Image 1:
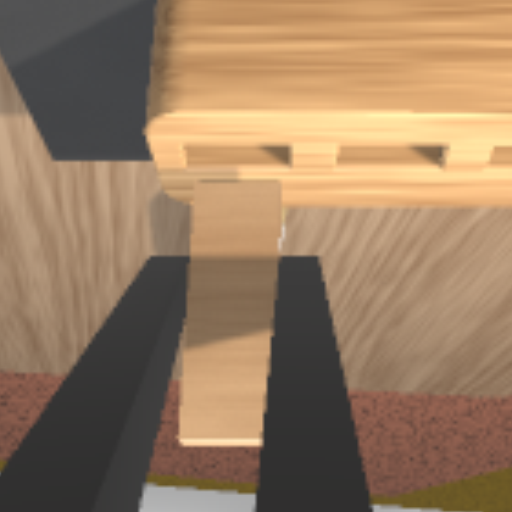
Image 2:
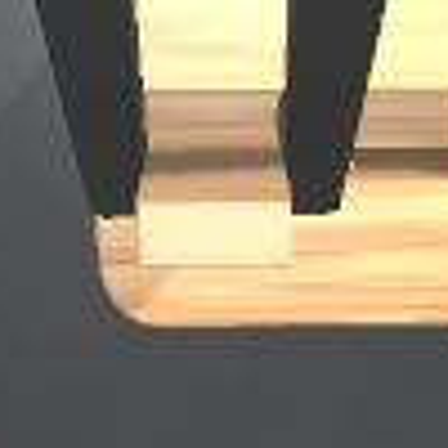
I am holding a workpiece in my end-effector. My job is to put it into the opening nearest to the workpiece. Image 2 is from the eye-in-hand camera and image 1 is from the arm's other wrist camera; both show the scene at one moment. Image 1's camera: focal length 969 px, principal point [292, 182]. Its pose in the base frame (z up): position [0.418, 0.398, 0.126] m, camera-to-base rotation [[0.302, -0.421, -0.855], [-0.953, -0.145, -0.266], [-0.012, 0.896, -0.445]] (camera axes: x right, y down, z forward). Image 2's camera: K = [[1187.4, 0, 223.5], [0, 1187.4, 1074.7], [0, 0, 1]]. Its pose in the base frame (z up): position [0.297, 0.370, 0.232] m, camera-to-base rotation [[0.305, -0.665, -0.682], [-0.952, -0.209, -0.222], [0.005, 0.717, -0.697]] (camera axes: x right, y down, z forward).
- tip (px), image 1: [238, 187]
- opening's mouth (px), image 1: [236, 158]
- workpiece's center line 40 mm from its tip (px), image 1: [228, 422]
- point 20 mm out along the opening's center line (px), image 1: [231, 266]
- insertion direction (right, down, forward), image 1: [0.01, -0.90, 0.44]
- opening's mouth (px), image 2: [210, 142]
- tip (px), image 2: [214, 155]
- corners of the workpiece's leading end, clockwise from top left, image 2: [152, 129], [275, 128], [274, 180], [154, 182]
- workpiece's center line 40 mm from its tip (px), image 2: [214, 228]
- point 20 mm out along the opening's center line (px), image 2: [209, 172]
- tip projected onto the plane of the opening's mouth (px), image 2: [214, 147]
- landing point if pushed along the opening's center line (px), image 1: [239, 159]

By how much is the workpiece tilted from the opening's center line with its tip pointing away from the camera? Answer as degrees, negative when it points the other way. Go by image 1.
0

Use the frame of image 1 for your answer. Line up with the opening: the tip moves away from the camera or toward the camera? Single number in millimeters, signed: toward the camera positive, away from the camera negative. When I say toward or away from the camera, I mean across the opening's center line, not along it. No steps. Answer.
0.5

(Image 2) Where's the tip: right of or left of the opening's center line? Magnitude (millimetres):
right, 0.5 mm

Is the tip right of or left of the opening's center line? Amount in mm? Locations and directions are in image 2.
right, 0.5 mm
